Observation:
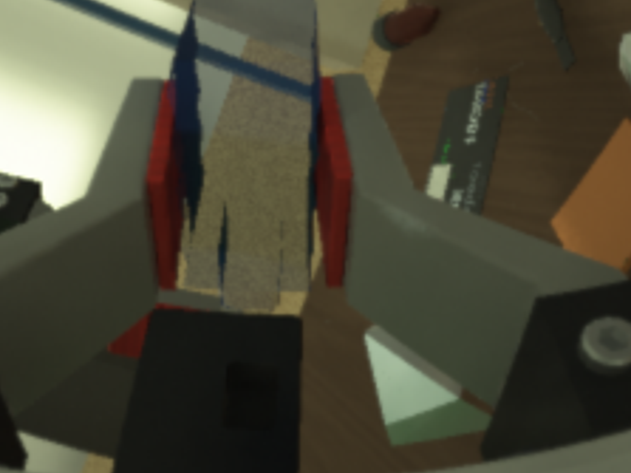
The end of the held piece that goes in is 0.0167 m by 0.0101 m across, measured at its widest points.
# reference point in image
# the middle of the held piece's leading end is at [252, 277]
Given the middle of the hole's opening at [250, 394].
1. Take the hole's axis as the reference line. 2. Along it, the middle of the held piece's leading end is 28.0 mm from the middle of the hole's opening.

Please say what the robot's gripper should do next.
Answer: Shift the held piece 0.06 cm left and 0.68 cm closer to the camera. Then guide it straight in.

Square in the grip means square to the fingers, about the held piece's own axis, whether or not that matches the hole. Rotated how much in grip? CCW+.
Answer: -4°
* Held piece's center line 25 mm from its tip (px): [251, 169]
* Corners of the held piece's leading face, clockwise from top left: [229, 247], [280, 249], [277, 310], [221, 308]
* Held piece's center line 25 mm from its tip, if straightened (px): [250, 169]
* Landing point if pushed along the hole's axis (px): [253, 368]
